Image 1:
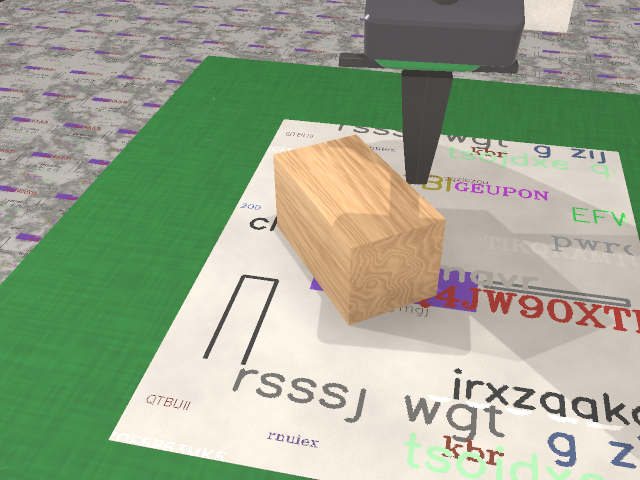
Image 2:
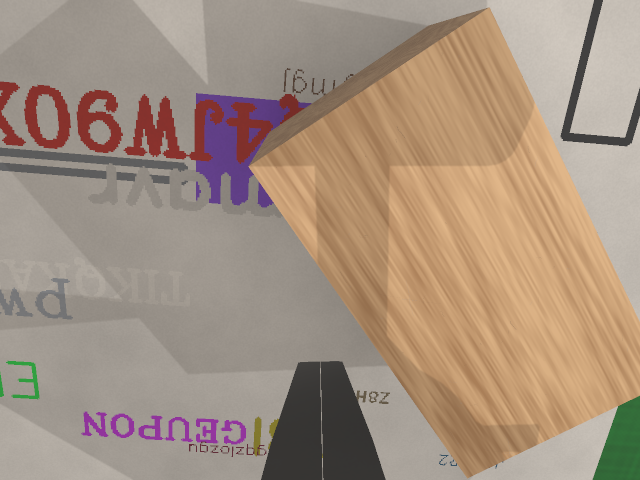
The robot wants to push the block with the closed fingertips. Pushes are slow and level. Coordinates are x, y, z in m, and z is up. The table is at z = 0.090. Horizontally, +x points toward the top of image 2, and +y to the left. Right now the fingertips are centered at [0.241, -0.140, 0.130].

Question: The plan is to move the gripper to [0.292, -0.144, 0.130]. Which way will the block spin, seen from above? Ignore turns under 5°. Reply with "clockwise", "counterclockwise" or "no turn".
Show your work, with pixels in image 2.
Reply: The push goes from [320, 366] to [333, 216].
In image 2, it goes mostly up.
The center of mass is at [447, 243]. Projected to the push's height, it's at [455, 254].
The push's line passes left of the center of mass.
Pushing up, left of the center of mass, turns it clockwise.
Answer: clockwise

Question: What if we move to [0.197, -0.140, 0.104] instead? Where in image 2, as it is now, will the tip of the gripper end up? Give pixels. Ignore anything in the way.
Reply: [319, 421]

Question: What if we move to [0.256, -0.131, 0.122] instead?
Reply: [291, 313]

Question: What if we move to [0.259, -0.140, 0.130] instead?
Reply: [320, 315]
